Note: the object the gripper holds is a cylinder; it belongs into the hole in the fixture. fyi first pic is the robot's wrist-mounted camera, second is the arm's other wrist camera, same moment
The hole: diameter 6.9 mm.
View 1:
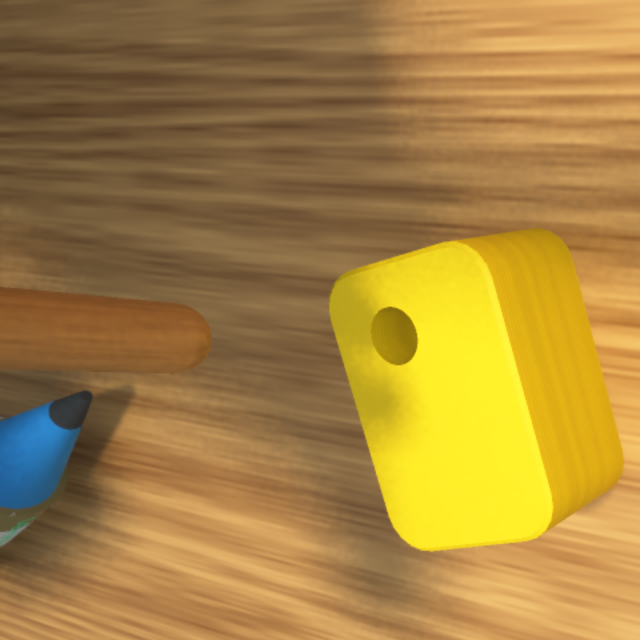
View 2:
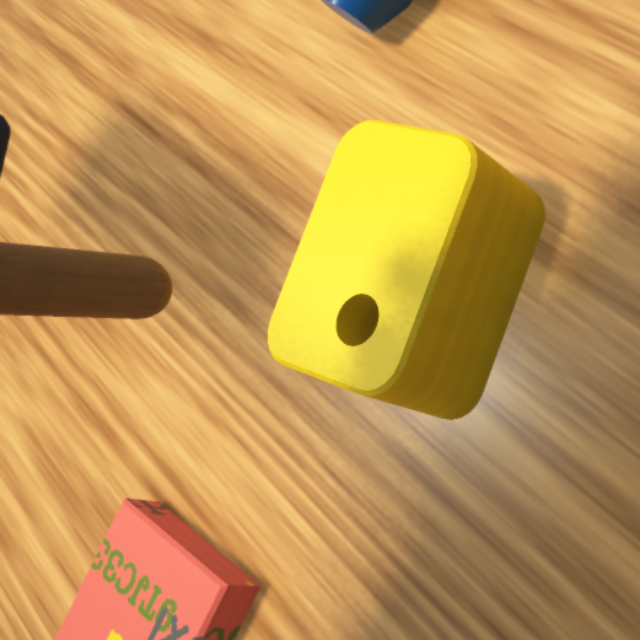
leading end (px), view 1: (203, 340)
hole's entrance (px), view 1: (394, 336)
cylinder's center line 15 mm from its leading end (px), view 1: (37, 330)
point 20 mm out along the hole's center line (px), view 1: (260, 372)
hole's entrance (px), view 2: (357, 319)
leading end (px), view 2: (165, 289)
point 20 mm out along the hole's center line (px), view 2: (234, 271)
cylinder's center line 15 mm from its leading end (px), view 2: (11, 279)
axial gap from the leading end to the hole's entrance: 26 mm
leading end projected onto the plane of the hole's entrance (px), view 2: (339, 349)
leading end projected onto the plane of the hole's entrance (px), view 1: (390, 298)
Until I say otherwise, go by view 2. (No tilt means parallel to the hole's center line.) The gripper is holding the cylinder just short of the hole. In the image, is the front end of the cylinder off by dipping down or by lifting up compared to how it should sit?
up
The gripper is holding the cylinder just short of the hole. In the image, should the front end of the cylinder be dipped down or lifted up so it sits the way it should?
down
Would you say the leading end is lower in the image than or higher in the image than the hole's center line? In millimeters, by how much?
lower, 4 mm
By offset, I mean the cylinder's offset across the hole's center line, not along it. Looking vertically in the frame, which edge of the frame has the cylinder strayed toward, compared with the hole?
The bottom edge
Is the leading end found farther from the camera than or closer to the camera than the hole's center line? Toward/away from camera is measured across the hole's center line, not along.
farther
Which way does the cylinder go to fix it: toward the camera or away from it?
Toward the camera, 1 mm.
